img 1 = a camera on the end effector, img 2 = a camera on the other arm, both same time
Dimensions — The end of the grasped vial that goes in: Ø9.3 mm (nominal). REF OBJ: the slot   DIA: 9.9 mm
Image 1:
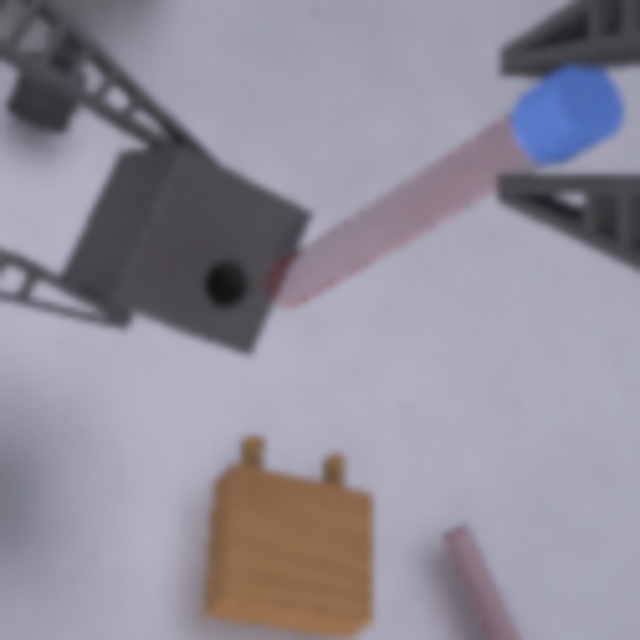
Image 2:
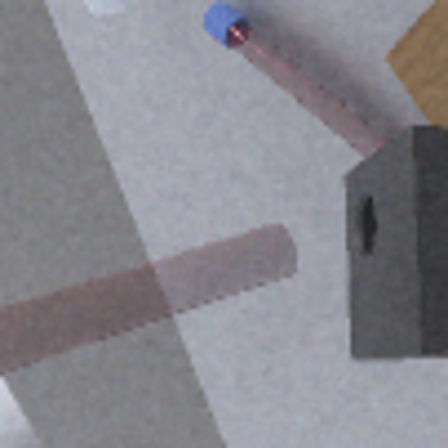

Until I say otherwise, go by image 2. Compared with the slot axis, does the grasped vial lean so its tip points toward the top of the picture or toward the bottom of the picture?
up
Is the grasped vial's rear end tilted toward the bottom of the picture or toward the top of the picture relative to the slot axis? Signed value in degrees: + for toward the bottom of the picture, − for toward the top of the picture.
17.2
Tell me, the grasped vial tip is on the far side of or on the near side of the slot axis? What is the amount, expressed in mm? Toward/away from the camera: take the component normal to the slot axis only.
5.9 mm to the far side
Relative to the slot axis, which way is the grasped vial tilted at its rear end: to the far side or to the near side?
near side
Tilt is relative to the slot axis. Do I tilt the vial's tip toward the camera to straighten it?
Yes.
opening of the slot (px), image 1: (228, 284)
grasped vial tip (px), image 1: (283, 288)
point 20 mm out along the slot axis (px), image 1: (266, 292)
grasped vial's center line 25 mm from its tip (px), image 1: (339, 253)
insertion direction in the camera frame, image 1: [-0.50, -0.01, 0.86]
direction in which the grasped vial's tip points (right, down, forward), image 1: [-0.51, 0.32, 0.80]
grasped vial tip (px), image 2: (286, 248)
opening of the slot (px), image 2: (365, 226)
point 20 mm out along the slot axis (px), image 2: (249, 223)
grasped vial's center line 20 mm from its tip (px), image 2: (178, 283)
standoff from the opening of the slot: 12.4 mm
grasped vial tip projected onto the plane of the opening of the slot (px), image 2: (354, 248)
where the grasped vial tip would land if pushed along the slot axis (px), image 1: (259, 283)
